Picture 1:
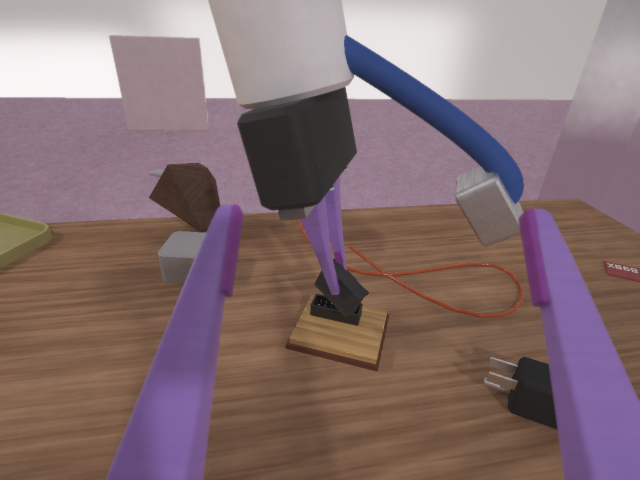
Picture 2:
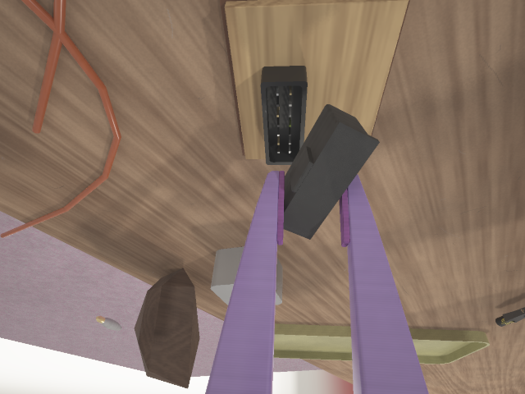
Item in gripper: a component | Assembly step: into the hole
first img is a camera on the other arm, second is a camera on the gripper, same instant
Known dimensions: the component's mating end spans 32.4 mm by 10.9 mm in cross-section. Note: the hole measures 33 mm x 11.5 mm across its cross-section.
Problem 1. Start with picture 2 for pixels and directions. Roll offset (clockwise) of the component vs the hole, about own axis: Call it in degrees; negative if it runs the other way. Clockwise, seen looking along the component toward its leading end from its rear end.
27
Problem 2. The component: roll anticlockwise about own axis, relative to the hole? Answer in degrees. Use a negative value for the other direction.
-27
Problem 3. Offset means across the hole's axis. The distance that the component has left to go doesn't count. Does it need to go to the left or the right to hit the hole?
left
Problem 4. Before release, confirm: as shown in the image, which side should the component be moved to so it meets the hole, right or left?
Left
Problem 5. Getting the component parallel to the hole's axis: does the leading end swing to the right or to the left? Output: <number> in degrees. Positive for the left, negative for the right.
-3
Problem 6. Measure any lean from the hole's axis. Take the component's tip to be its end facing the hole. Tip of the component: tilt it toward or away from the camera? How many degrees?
Toward, 20°
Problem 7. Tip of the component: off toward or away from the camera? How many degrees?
Away, 20°
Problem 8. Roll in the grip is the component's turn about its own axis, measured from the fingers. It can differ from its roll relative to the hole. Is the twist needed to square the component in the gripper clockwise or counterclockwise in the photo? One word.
counterclockwise
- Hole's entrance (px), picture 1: [336, 304]
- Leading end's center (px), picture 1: [334, 297]
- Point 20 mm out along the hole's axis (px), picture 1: [338, 282]
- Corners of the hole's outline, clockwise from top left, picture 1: [317, 295], [360, 304], [357, 314], [312, 304]
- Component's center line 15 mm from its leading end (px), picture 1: [342, 283]
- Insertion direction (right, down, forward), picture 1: [-0.04, 0.86, 0.51]
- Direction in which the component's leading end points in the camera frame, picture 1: [-0.35, 0.74, 0.58]
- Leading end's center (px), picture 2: [314, 155]
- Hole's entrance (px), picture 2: [284, 128]
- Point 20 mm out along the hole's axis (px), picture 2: [283, 170]
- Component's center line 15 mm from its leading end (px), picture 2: [320, 178]
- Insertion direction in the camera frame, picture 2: [0.04, -0.78, 0.62]
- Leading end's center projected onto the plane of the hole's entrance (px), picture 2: [312, 128]
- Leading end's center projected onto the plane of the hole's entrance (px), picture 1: [333, 313]
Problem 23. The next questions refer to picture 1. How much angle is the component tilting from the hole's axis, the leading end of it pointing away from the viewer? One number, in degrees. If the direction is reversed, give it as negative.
6
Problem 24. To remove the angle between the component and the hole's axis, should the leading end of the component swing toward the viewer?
Yes
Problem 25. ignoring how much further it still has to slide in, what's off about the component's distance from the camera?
it's too close
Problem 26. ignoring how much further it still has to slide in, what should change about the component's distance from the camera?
make it farther
